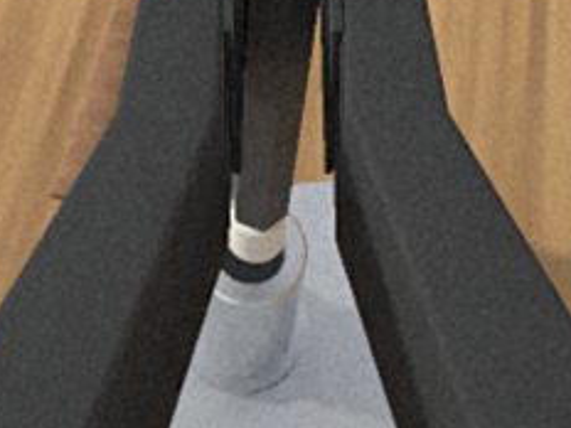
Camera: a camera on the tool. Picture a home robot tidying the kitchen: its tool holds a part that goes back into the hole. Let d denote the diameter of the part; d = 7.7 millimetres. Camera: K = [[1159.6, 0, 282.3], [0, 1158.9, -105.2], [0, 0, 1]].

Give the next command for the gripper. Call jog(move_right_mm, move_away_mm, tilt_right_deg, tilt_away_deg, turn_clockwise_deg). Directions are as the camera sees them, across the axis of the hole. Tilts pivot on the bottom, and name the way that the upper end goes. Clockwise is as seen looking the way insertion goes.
jog(-0.4, 0.1, 0, 0, 0)
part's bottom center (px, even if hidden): [255, 237]
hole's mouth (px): [251, 249]
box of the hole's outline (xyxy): [215, 215, 286, 284]
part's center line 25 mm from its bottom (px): [265, 149]
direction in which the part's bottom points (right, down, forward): [-0.06, 0.63, 0.77]
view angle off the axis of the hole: 22°
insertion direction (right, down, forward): [-0.06, 0.63, 0.77]
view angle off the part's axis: 23°

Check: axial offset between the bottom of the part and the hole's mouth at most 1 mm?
no
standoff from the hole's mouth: 5 mm
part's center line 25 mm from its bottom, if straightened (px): [264, 149]
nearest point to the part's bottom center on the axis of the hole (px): [252, 235]
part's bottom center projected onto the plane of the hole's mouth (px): [254, 250]
